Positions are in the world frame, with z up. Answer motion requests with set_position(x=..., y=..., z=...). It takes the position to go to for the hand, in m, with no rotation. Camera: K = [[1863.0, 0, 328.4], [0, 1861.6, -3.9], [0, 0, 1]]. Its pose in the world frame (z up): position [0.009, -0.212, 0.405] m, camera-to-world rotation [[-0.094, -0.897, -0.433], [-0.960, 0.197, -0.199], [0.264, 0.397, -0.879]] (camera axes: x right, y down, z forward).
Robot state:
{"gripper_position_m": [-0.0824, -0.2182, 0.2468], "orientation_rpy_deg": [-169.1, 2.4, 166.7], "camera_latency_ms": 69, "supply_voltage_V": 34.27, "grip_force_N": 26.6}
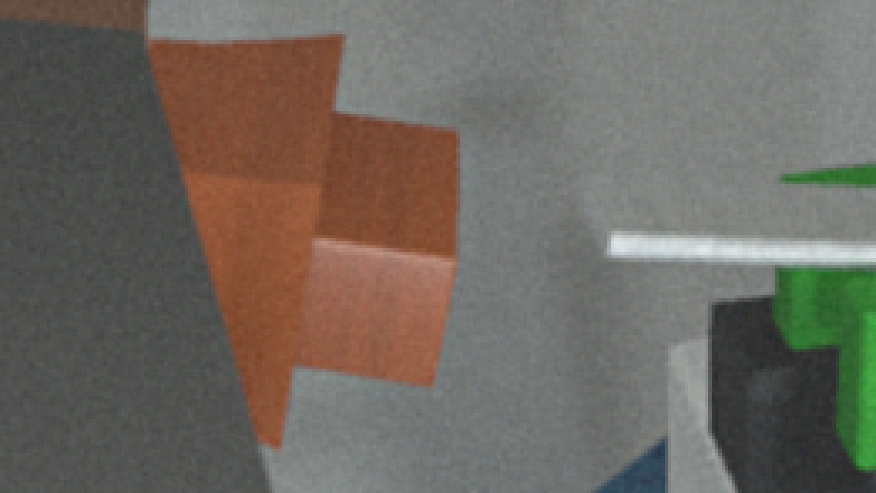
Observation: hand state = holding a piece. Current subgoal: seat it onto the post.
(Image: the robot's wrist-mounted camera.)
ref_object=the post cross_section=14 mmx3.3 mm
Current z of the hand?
0.2468
